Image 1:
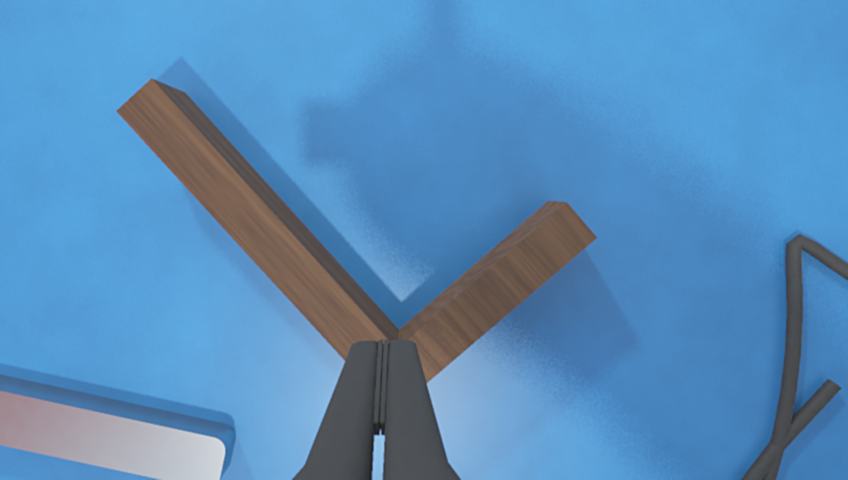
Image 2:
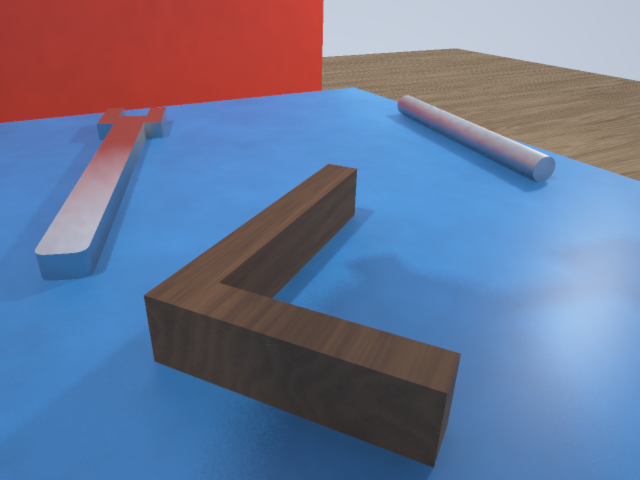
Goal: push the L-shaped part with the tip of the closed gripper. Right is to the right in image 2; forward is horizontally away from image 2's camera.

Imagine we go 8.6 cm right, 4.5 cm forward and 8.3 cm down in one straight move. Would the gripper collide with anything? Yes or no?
No
